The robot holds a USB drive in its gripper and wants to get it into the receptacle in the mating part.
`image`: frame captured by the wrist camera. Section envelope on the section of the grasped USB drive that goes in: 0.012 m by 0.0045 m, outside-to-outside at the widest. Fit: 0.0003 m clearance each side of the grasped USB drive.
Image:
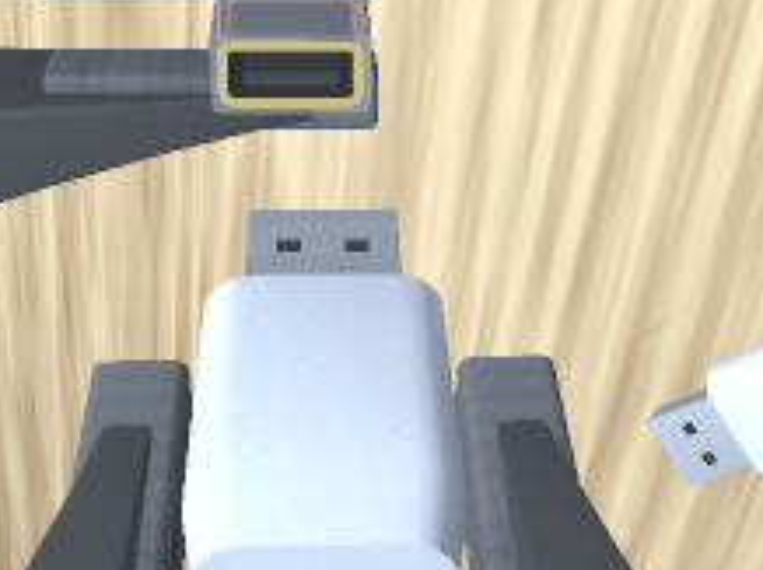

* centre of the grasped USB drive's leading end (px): [322, 231]
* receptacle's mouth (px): [290, 74]
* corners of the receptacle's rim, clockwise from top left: [226, 50], [354, 51], [353, 98], [228, 97]
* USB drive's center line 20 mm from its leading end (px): [324, 380]
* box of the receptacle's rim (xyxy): [226, 50, 354, 98]
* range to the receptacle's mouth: 13.7 cm
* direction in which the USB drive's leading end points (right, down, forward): [-0.01, -0.64, 0.77]
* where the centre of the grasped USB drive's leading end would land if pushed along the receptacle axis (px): [320, 75]
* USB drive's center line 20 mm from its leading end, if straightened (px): [325, 380]
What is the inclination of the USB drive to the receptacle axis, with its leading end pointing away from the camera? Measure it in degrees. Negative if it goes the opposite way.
0
